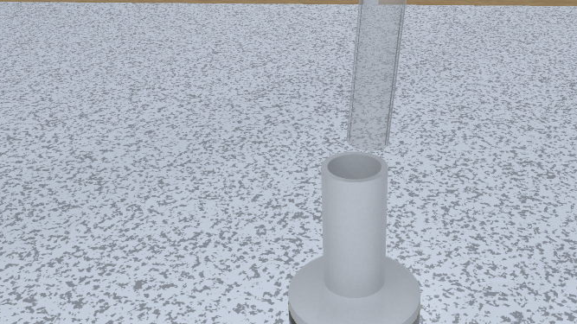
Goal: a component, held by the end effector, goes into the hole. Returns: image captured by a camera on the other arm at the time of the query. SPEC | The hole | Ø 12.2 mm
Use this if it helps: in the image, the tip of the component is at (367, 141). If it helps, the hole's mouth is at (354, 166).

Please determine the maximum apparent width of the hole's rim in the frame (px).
54 px

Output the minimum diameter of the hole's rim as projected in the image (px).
25 px

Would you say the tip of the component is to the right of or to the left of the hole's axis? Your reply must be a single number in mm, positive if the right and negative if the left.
3

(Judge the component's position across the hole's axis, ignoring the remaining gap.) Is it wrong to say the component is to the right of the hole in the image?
No

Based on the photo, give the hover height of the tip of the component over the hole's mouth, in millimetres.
6 mm

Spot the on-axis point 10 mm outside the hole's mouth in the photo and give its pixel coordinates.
(354, 125)

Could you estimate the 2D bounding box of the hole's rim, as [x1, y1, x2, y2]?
[327, 154, 381, 179]

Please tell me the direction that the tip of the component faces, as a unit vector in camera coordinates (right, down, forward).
[-0.07, 0.89, 0.44]

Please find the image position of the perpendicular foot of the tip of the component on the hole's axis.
(354, 142)

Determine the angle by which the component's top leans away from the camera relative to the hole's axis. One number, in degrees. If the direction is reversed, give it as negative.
-1.6

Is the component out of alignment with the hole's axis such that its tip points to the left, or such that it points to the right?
left

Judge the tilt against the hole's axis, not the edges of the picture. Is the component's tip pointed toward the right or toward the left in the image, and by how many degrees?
Toward the left, 4.8°

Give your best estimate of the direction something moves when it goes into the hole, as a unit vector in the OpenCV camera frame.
[0.01, 0.91, 0.41]

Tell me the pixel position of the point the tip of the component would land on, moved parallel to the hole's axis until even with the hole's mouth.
(367, 164)

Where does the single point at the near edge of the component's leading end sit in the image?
(367, 150)

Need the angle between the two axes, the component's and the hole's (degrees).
5.1°
